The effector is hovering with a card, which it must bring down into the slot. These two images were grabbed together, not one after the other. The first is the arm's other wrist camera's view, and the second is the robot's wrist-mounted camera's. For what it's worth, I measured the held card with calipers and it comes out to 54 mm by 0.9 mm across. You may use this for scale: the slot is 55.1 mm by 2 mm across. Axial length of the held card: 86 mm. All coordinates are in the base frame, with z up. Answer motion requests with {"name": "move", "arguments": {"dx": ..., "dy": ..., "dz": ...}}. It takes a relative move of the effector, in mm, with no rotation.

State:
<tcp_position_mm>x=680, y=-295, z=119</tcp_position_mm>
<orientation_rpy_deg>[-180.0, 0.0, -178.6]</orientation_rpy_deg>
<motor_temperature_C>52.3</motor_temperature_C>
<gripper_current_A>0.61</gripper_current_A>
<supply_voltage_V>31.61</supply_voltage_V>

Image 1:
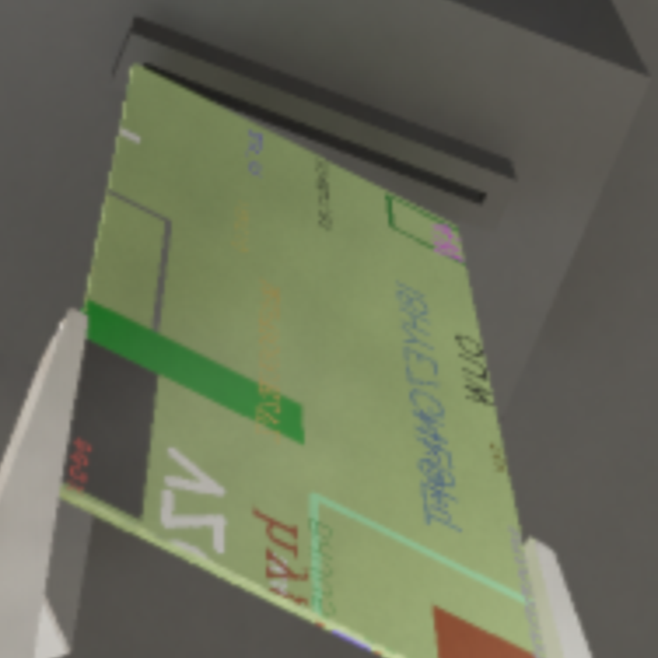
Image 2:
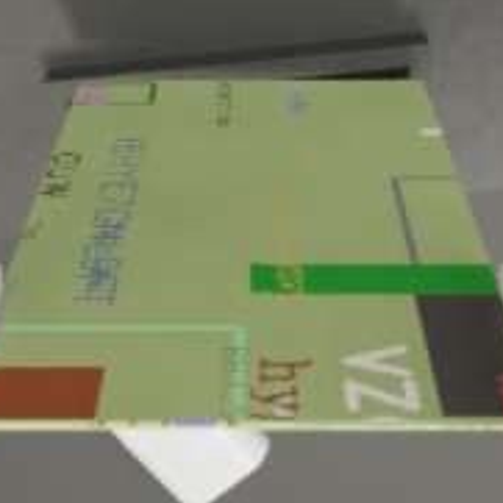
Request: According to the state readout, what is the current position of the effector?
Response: x=680, y=-295, z=119
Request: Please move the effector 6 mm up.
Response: {"name": "move", "arguments": {"dx": 0, "dy": 0, "dz": 6}}
